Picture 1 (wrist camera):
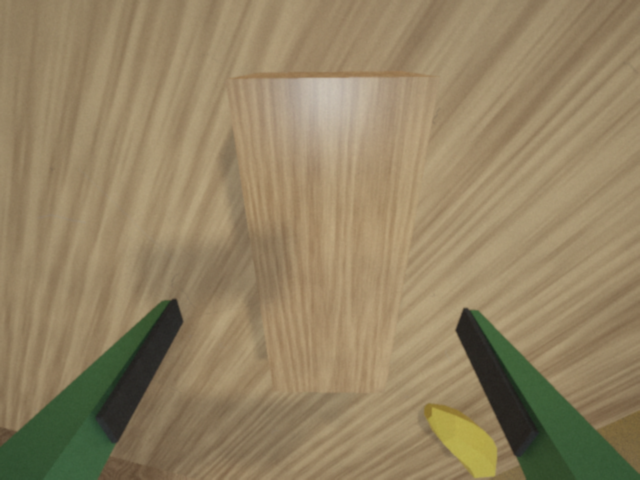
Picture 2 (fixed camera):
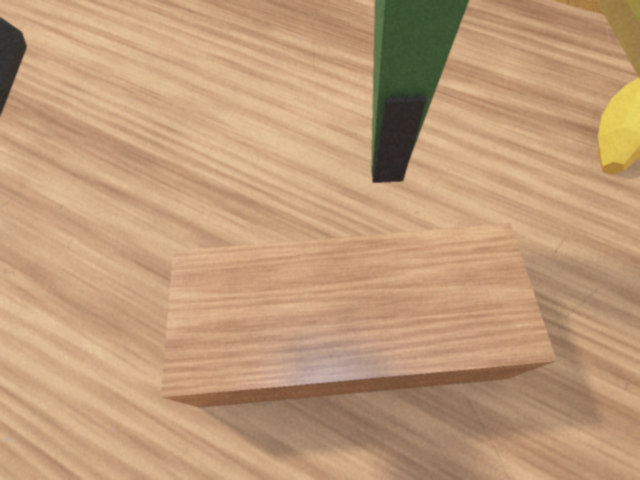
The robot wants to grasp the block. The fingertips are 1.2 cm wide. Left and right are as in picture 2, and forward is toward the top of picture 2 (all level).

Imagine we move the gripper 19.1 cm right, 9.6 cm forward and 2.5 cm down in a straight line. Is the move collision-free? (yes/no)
no
